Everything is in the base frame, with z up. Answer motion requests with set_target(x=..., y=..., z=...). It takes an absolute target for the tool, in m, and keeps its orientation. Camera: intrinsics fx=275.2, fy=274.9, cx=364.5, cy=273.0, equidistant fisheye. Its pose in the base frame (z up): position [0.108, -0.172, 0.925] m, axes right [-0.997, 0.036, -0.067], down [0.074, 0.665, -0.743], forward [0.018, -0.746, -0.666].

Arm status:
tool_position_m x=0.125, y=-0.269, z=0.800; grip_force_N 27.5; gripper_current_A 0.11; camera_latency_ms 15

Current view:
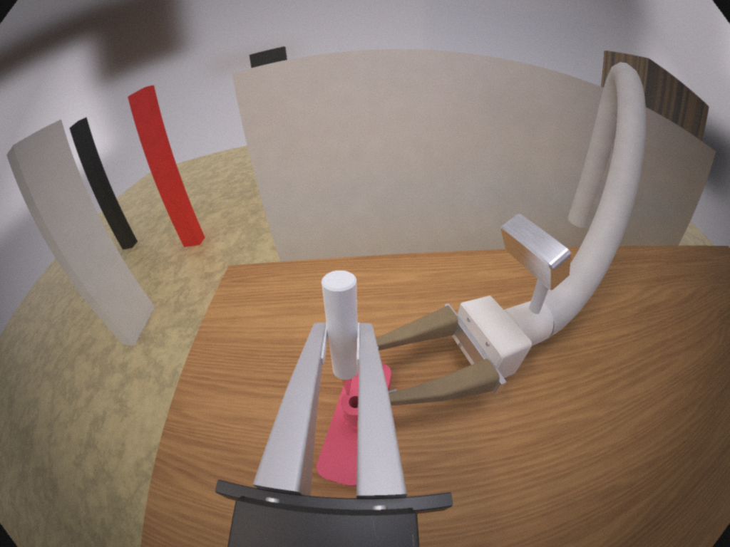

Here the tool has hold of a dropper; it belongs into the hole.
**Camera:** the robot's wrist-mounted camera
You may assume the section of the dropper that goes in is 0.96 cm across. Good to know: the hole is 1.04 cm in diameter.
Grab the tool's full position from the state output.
x=0.125, y=-0.269, z=0.800
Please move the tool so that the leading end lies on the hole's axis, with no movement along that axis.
set_target(x=0.121, y=-0.267, z=0.800)
